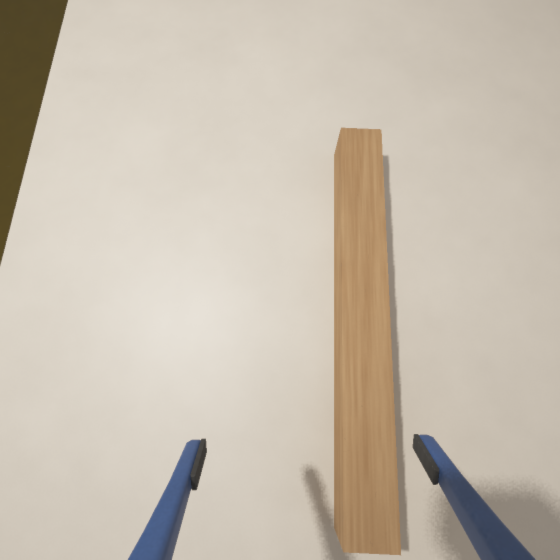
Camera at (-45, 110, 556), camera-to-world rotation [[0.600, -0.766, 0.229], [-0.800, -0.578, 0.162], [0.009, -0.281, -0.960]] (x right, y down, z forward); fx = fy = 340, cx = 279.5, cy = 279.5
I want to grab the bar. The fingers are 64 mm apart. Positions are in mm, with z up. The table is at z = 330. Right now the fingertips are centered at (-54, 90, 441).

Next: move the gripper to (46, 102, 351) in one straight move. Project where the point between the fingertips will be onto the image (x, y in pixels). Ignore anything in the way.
(373, 267)

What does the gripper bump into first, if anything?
Nothing
